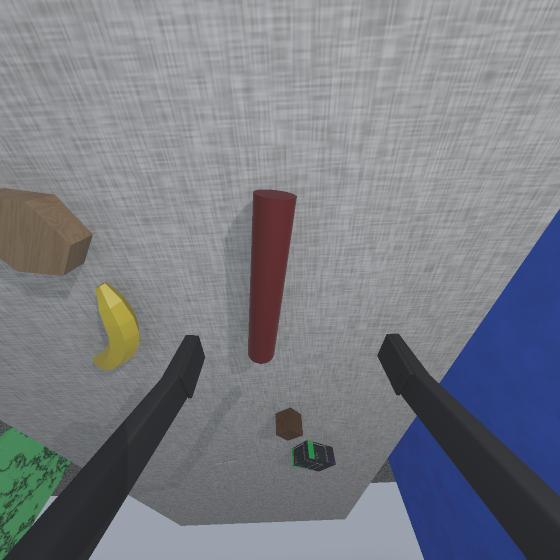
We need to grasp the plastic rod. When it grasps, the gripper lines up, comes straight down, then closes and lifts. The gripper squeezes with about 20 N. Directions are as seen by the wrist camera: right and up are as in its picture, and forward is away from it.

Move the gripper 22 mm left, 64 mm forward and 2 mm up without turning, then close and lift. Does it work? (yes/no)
no

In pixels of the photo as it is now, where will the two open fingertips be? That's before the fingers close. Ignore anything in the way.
(205, 319) and (319, 319)

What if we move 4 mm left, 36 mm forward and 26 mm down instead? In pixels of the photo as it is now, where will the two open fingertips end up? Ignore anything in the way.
(215, 366) and (351, 364)

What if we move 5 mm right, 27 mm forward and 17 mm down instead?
(224, 359) and (369, 358)
